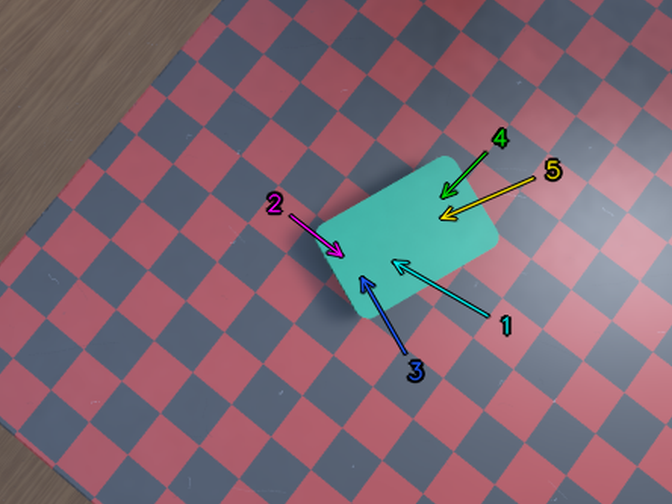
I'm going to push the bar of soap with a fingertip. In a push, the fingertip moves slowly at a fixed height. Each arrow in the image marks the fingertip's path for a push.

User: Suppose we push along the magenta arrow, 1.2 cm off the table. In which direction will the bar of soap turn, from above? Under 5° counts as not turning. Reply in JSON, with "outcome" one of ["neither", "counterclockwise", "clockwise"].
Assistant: {"outcome": "counterclockwise"}

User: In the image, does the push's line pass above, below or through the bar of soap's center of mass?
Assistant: Below it

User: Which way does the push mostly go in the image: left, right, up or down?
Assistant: right

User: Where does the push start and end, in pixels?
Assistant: From (290, 215) to (341, 255)
